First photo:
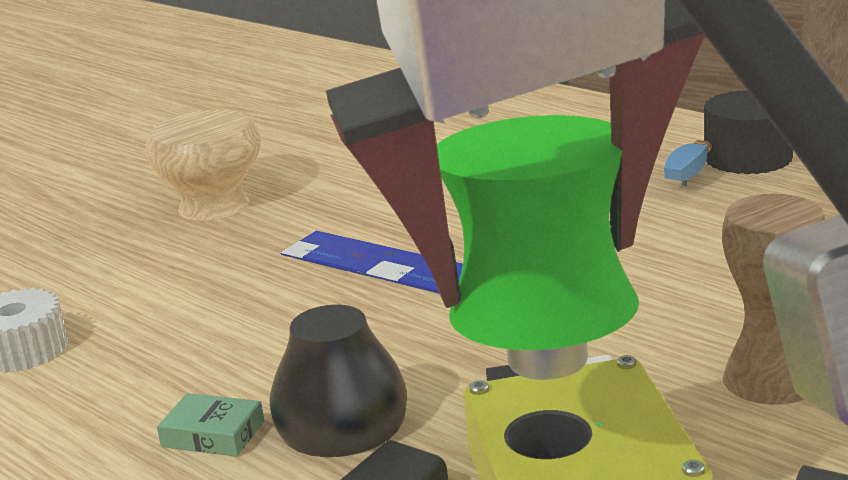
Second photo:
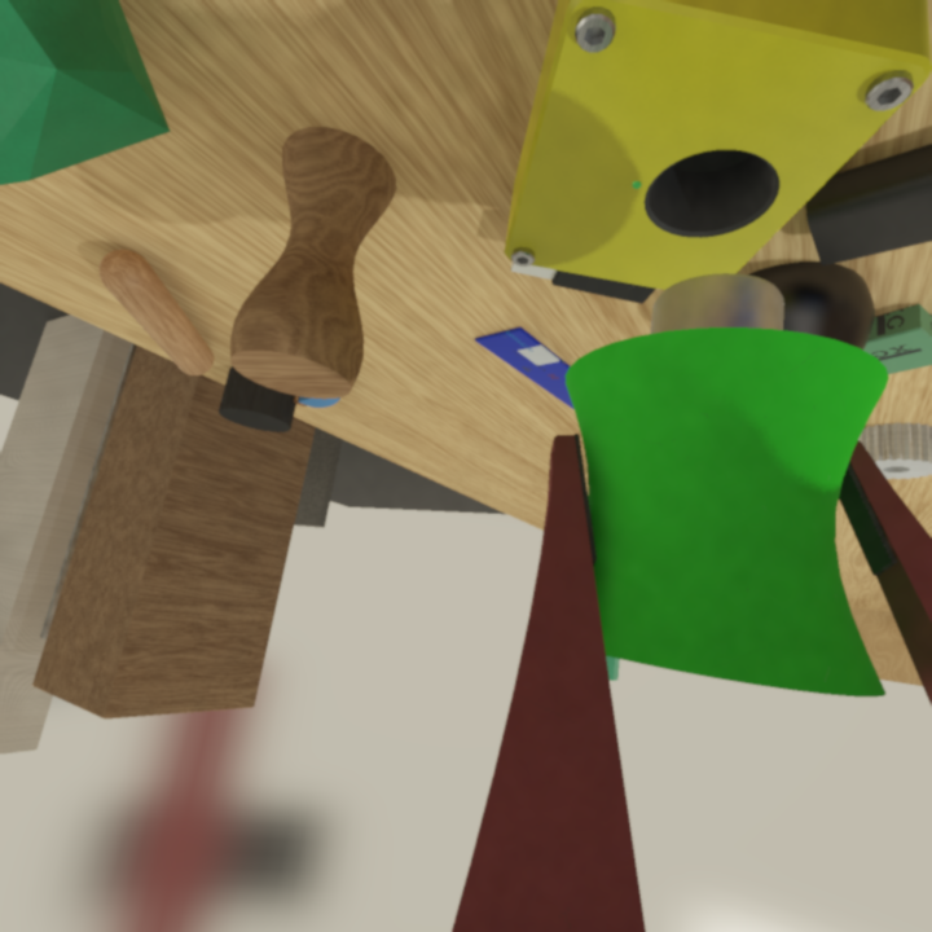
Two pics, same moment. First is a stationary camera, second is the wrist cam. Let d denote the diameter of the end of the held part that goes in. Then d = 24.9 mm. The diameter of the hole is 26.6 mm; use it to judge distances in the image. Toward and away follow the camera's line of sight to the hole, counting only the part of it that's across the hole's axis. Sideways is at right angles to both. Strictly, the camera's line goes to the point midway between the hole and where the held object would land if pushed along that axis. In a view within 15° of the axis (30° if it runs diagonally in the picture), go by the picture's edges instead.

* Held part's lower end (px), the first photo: (548, 361)
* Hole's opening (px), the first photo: (547, 433)
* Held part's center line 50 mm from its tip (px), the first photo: (534, 211)
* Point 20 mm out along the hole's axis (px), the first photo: (544, 381)
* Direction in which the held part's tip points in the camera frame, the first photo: [0.11, 0.92, 0.37]
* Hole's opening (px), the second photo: (709, 198)
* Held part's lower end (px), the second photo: (715, 303)
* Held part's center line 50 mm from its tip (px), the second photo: (699, 544)
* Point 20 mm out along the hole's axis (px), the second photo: (705, 274)
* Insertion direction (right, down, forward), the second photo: [0.14, -0.96, 0.24]
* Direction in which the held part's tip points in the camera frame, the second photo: [0.14, -0.97, 0.18]
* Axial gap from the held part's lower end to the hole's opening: 30.4 mm
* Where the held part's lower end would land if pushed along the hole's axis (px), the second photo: (721, 179)
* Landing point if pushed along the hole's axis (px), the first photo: (553, 443)
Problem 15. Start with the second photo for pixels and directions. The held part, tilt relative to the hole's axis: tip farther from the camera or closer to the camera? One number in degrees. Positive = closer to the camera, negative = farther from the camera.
+4
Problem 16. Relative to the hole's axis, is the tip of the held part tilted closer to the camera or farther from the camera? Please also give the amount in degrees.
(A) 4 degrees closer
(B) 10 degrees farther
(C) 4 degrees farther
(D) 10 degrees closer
A
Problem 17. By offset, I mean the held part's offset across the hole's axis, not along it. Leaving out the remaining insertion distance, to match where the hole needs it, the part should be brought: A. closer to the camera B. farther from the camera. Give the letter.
B
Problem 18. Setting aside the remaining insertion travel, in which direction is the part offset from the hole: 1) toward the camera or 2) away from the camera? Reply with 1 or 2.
1
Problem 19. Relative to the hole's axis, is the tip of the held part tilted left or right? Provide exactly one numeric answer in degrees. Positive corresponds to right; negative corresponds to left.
+1
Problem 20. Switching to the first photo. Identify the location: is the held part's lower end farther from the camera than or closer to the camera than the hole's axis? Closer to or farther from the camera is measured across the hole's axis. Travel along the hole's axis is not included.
Closer
